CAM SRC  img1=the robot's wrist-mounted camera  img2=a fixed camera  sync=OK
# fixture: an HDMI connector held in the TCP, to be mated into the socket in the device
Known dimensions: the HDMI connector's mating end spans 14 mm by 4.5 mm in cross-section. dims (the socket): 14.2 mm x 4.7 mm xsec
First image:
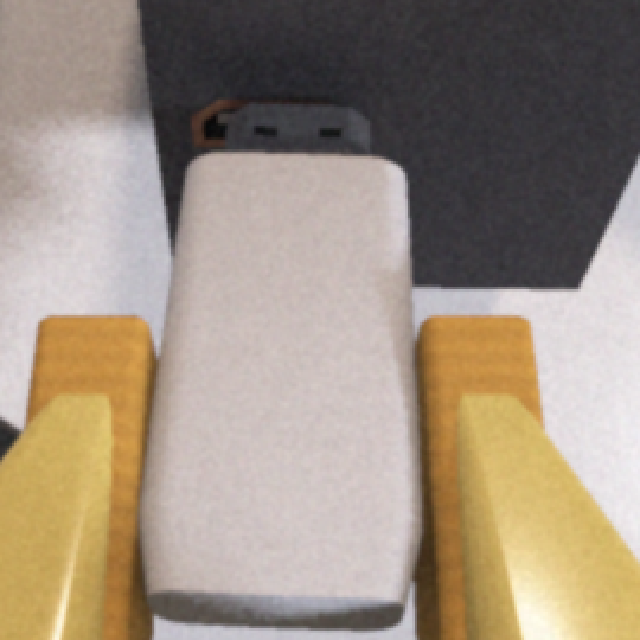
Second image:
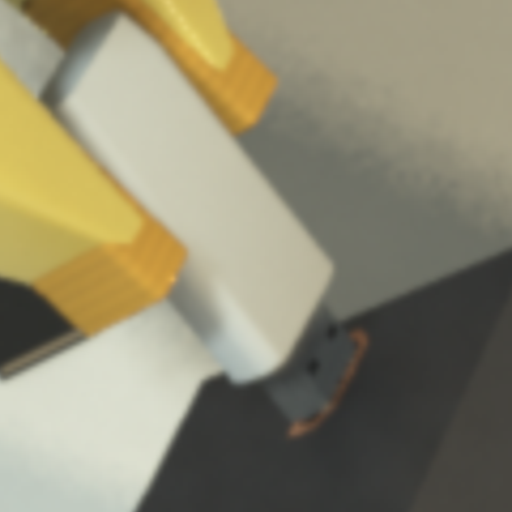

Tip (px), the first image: (298,120)
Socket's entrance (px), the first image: (271,124)
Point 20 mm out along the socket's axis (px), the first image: (270,284)
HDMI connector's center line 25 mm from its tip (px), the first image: (289,320)
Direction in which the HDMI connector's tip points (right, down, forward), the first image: [0.04, -0.81, 0.59]
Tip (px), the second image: (329,380)
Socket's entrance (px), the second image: (332,380)
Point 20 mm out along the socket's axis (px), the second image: (221,267)
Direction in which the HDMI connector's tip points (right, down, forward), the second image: [0.60, 0.69, 0.40]
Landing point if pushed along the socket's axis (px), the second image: (339,390)
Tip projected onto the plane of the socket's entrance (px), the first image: (298,107)

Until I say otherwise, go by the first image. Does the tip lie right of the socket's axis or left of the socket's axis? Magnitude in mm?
2.7 mm right

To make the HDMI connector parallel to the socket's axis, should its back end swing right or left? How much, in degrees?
2.3° right

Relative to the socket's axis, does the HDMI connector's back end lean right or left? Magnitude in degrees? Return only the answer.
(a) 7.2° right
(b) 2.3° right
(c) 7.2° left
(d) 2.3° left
d

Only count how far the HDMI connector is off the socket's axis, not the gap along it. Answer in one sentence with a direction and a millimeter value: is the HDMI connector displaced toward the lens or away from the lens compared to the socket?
It is displaced 2.5 mm toward the lens.

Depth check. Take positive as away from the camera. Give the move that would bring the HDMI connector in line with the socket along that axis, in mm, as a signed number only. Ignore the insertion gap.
+2.5

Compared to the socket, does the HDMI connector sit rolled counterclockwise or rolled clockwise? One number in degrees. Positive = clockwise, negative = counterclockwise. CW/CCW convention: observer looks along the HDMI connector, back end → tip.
-0.7

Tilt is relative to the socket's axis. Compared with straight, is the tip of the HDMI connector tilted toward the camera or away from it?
The tip is tilted 5.0° away from the camera.

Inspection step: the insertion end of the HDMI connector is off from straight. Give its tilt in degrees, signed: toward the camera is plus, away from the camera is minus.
-5.0°

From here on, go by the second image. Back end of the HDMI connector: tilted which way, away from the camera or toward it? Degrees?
Toward the camera, 2.0°

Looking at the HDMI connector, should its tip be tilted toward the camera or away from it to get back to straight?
toward
